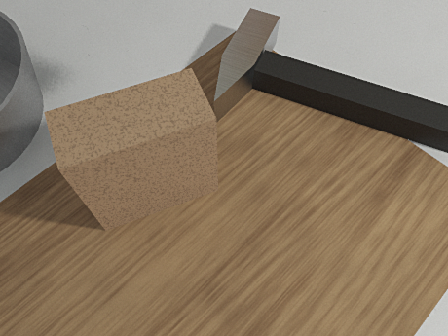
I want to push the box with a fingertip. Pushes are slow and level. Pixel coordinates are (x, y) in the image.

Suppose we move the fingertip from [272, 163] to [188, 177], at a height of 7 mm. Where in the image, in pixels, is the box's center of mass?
[144, 157]

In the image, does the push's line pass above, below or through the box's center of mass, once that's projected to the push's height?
Through it

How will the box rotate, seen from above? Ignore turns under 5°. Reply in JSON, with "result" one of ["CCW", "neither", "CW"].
{"result": "neither"}
